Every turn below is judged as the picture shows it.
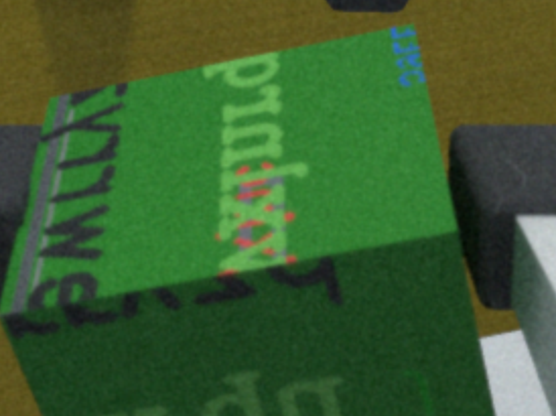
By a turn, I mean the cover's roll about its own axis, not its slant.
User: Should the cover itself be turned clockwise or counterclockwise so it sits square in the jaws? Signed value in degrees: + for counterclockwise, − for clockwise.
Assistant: -14
